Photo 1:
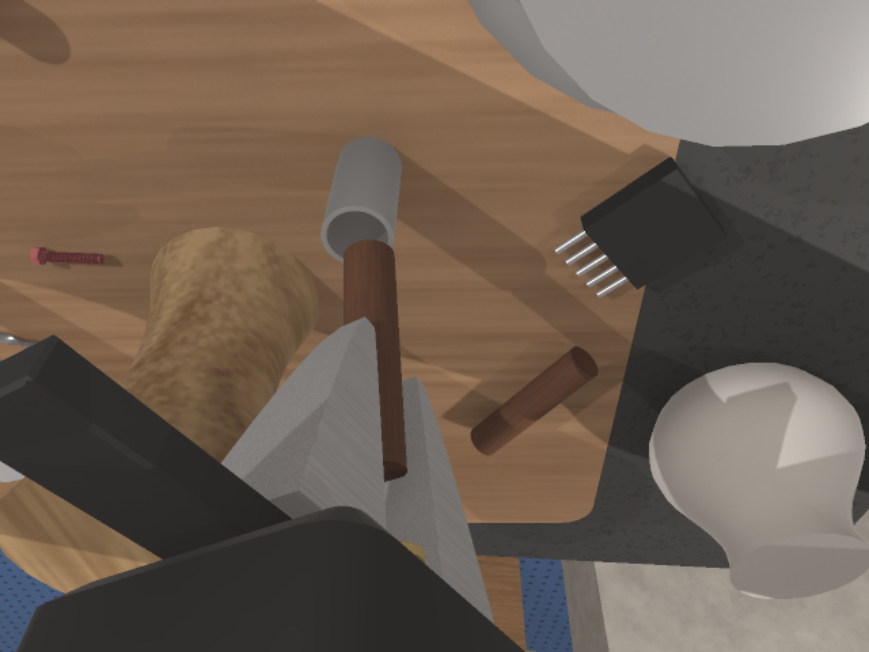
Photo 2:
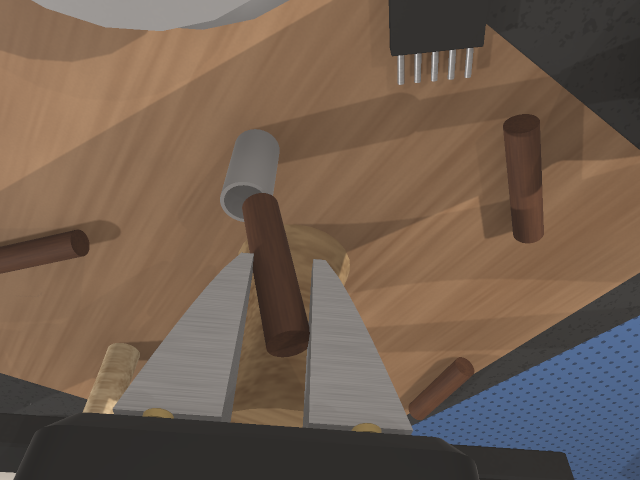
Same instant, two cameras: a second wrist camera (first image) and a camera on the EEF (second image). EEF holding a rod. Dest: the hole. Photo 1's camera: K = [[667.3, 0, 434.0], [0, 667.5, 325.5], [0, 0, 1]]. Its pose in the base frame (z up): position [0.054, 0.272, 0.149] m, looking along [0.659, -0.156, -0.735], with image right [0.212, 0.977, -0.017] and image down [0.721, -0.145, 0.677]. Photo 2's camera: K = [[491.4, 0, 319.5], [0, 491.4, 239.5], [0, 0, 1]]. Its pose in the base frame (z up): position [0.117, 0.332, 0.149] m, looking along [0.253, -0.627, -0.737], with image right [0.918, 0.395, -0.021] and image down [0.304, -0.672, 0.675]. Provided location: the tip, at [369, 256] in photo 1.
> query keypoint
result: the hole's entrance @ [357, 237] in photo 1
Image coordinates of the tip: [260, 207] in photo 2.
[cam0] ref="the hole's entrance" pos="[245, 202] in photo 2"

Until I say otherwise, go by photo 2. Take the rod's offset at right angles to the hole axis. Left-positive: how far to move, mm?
4.6 mm
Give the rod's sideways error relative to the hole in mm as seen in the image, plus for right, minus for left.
+4.6 mm
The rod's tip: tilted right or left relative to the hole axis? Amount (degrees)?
left, 14.3 degrees
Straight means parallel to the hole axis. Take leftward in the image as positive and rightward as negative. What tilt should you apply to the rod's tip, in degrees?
-14.3°
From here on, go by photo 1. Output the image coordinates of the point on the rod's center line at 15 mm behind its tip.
[370, 312]
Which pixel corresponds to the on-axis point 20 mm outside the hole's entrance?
[347, 297]
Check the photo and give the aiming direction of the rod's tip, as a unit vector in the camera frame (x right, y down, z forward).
[-0.08, -0.83, 0.56]
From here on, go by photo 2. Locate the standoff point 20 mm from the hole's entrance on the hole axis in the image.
[236, 247]
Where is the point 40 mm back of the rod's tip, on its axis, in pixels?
[282, 311]
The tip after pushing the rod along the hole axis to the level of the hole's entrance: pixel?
[260, 203]
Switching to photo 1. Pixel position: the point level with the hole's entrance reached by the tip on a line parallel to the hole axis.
[369, 252]
